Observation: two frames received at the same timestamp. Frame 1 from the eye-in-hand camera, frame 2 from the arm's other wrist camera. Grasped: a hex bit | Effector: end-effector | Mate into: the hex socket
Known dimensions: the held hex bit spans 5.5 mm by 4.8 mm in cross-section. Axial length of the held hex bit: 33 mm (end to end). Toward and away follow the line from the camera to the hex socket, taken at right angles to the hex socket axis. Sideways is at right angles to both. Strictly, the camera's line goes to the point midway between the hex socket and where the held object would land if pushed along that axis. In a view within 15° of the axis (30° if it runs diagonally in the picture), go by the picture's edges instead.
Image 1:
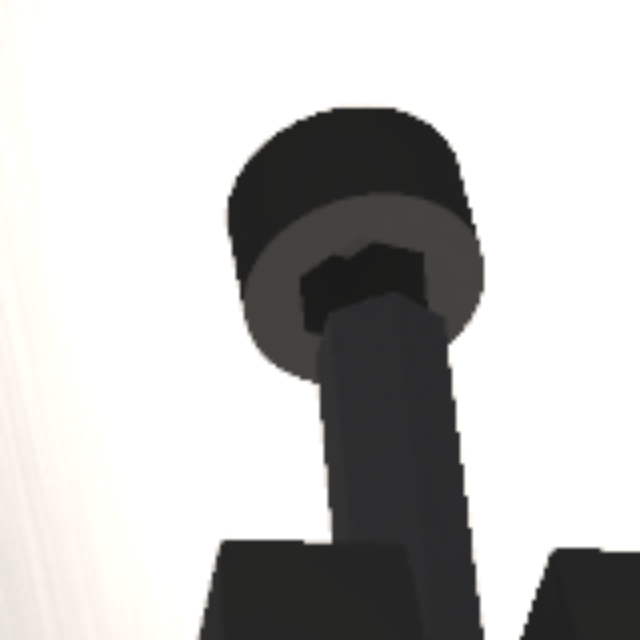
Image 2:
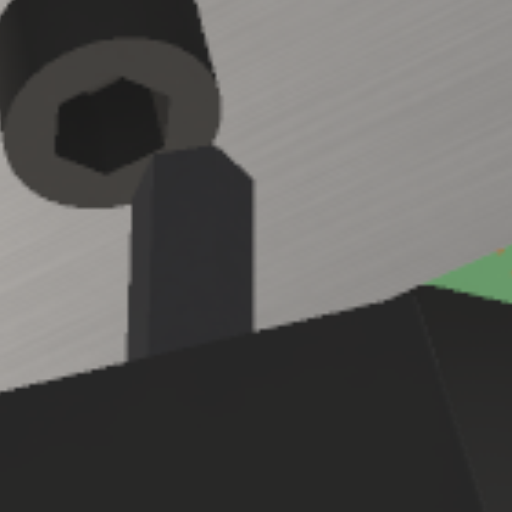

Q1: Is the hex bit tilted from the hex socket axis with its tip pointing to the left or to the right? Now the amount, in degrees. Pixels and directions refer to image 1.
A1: 5° right

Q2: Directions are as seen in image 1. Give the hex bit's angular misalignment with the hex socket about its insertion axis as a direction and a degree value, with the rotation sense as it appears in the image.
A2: clockwise 16 deg

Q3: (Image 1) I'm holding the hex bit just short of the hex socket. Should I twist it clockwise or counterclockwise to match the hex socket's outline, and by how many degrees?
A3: Counterclockwise, 16 degrees.

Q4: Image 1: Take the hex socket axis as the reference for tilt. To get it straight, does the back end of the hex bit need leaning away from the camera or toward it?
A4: Toward the camera

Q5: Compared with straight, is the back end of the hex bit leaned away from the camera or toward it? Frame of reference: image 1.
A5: Away from the camera

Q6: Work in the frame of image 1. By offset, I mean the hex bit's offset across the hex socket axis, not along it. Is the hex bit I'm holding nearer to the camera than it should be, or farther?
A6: It's nearer than it should be.

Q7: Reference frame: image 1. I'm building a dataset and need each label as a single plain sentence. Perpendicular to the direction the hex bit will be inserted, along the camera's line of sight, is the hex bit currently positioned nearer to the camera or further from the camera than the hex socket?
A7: It is positioned nearer to the camera.
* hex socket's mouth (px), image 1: (363, 292)
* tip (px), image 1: (378, 332)
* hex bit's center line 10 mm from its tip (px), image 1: (398, 515)
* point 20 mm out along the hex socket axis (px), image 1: (431, 600)
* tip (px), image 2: (192, 183)
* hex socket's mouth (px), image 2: (111, 126)
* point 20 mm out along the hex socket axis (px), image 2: (173, 407)
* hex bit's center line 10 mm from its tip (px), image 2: (190, 329)
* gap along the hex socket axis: 7 mm
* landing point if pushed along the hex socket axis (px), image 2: (170, 95)
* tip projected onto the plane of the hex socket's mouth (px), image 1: (357, 236)

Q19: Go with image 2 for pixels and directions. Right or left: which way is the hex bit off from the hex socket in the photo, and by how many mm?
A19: Right, 3 mm

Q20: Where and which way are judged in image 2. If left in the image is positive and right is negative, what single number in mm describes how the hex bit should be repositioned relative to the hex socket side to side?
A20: +3 mm
